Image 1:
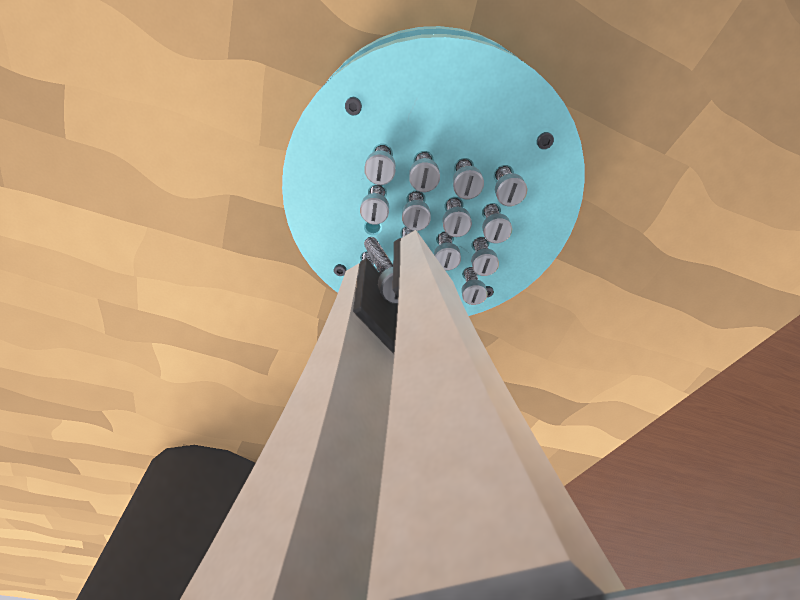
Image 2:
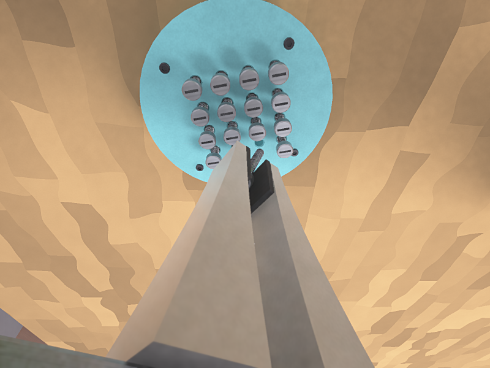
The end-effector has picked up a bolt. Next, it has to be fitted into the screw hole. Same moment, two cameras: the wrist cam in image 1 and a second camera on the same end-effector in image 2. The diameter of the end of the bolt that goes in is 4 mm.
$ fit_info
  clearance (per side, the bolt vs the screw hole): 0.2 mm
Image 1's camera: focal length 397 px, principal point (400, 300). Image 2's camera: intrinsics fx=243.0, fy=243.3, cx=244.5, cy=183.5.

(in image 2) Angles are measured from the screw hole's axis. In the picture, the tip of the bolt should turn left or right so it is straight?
left
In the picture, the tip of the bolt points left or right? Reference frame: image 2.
right
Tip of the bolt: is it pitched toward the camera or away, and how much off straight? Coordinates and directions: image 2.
Away, 14°
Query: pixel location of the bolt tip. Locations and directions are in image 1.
(370, 243)
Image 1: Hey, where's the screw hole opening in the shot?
(372, 227)
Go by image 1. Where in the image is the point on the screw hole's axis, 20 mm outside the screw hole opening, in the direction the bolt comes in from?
(366, 264)
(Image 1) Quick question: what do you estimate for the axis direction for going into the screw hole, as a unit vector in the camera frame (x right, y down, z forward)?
[0.03, -0.63, 0.78]
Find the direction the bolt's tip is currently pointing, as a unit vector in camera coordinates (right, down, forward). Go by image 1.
[-0.25, -0.43, 0.87]
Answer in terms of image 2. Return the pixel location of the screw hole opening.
(258, 142)
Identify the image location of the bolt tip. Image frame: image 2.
(260, 152)
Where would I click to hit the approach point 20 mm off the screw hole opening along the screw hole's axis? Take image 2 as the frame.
(262, 165)
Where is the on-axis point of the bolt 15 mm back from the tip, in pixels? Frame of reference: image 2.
(252, 164)
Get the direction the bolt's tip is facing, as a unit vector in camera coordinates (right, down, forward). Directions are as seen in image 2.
[0.26, -0.45, 0.86]
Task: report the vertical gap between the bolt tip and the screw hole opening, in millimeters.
9.2 mm
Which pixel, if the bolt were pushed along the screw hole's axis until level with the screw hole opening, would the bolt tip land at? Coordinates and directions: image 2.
(258, 142)
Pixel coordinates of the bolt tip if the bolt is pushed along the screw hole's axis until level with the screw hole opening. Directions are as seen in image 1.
(373, 227)
